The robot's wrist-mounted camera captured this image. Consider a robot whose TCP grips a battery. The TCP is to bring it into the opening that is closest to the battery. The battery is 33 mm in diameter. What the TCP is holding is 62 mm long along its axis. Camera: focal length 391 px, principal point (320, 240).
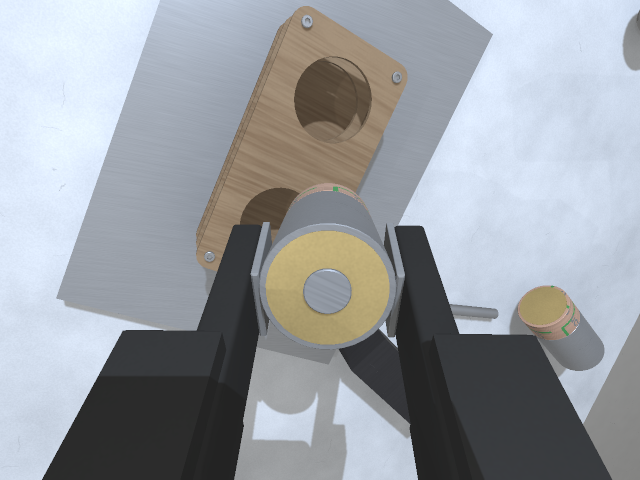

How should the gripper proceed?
Tilt the battery's tail end 18° right, pivoting on its tip. Shift the battery 15.3 mm left and 5.0 mm down in the image. Then guide it straight in.

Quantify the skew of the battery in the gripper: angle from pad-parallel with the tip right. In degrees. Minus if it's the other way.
0
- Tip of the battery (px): (327, 225)
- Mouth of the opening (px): (278, 226)
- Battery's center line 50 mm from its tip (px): (327, 273)
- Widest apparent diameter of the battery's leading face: 85 px
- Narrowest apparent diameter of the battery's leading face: 81 px
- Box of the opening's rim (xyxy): [239, 187, 316, 262]
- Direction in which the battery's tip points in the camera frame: [0.02, -0.29, 0.96]
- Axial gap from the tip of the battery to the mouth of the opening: 21.3 mm
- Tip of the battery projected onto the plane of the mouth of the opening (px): (313, 212)
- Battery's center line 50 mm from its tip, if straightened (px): (384, 274)
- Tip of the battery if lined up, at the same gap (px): (289, 241)
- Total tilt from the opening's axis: 18°
